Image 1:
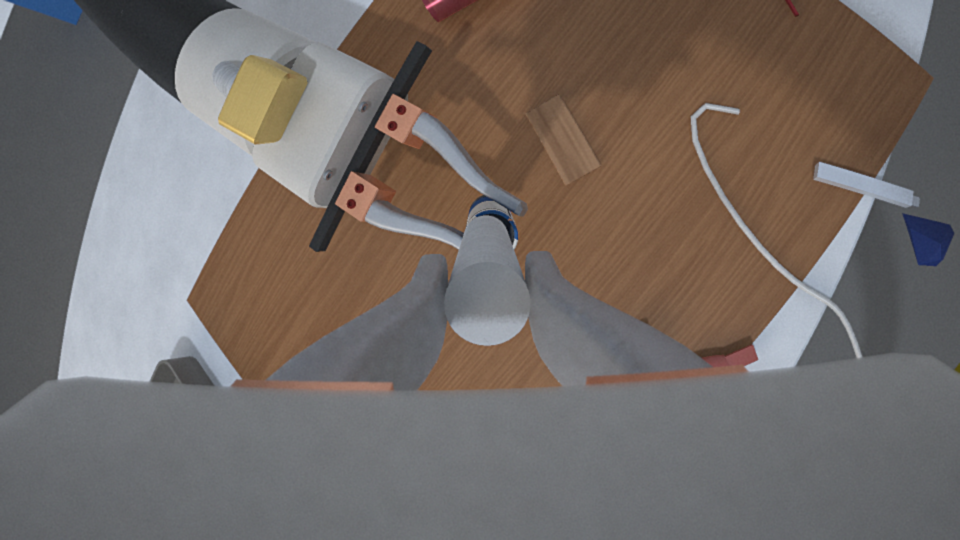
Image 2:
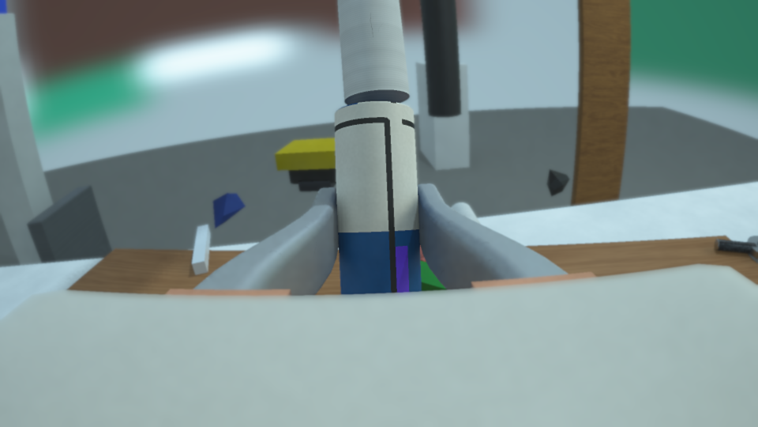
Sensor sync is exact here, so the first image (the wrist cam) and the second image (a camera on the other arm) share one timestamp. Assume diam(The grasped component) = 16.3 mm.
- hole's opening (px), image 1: (491, 236)
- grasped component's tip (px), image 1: (485, 237)
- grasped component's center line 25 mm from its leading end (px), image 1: (486, 248)
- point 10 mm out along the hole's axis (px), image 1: (491, 241)
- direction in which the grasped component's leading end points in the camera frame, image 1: [0.01, -0.19, 0.98]
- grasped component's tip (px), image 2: (377, 99)
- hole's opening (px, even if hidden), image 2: (373, 112)
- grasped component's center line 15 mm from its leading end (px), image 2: (372, 44)
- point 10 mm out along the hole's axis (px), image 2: (372, 75)
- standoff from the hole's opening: 2.8 mm
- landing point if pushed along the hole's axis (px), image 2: (377, 110)
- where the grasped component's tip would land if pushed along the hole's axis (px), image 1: (485, 236)
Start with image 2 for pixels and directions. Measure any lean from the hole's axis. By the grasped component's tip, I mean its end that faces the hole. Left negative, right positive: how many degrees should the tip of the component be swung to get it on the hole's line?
-2.6°
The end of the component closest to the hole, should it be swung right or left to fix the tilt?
It should be swung left.
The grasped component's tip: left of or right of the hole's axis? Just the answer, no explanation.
right
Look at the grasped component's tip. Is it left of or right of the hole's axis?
right
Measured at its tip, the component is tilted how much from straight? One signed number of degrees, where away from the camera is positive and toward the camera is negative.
+1.7°
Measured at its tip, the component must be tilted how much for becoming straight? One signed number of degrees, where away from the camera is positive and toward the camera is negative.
-1.7°
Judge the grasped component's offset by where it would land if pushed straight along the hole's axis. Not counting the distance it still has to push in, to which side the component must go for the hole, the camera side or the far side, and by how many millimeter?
To the far side, 1.9 mm.
